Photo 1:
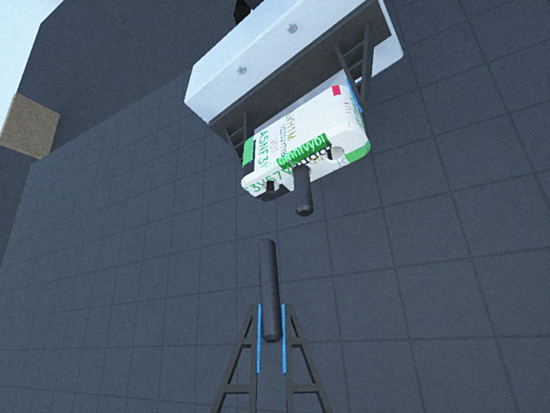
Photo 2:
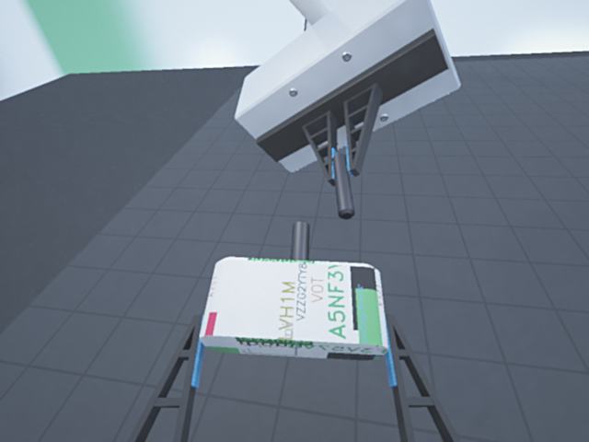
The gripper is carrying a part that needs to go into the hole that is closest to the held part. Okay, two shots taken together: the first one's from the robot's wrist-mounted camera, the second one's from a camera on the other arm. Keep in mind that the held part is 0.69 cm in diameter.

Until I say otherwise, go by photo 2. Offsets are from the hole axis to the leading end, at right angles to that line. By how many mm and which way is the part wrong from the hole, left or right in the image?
2.6 mm right
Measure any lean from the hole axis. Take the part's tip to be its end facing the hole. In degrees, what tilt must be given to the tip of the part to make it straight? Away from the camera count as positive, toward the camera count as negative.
+1.8°
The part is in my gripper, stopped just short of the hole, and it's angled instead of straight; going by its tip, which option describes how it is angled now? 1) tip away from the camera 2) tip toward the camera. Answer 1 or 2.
2
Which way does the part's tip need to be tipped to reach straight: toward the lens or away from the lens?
Away from the lens, by 1.8°.
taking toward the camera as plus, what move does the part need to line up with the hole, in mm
+0.9 mm
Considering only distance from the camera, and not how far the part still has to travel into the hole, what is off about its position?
It is too far from the camera
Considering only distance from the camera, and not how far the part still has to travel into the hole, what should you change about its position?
Move it closer to the camera
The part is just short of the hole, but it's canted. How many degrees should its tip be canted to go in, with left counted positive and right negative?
+3.3°
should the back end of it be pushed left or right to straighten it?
right
